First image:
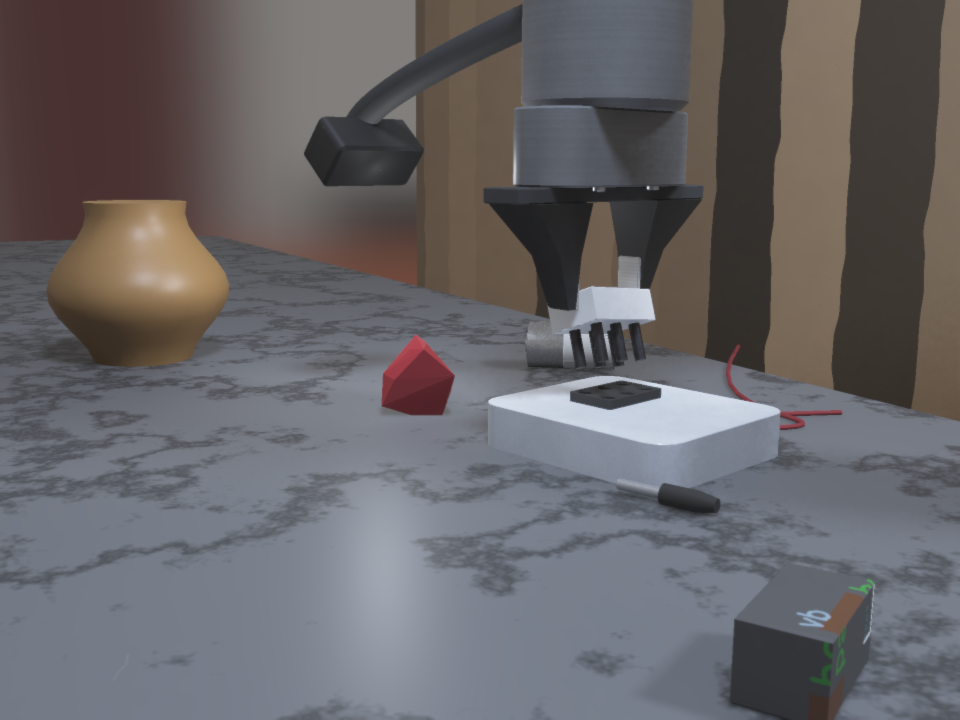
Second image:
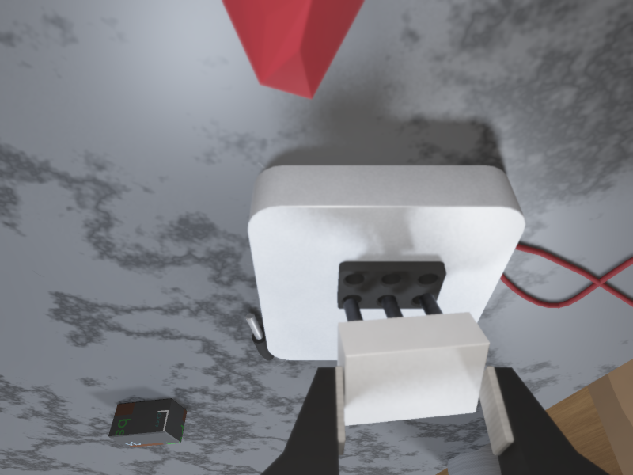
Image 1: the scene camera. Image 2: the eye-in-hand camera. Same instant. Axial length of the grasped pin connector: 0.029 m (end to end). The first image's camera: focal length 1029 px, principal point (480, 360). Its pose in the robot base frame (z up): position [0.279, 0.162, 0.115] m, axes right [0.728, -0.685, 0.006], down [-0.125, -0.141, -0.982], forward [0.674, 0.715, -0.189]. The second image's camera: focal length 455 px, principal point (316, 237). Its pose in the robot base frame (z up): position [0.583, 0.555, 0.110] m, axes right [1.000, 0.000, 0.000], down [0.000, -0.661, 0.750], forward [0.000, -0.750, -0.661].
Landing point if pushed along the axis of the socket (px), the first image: (610, 390)
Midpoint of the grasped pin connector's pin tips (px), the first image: (611, 363)
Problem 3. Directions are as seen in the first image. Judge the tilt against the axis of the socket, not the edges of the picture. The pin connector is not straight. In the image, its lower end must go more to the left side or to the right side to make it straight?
left
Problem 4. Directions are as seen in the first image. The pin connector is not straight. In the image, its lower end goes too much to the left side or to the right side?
right
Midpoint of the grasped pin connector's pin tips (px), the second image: (387, 317)
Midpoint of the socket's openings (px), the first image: (616, 390)
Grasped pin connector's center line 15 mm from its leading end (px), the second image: (400, 349)
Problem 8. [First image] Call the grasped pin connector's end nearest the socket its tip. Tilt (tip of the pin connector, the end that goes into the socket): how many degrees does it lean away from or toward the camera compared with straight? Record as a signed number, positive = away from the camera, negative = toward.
-18°
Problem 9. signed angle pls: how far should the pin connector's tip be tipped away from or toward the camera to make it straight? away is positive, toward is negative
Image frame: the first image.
+18°
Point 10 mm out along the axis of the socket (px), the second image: (392, 316)
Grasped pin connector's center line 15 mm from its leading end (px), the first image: (604, 328)
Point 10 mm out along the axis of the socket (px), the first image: (616, 366)
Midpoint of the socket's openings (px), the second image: (389, 291)
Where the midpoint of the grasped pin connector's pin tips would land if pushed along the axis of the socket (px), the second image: (384, 288)
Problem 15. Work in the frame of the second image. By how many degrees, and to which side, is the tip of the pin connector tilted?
10° to the left
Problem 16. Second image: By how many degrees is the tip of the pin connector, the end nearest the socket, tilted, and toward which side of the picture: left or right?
10° to the left
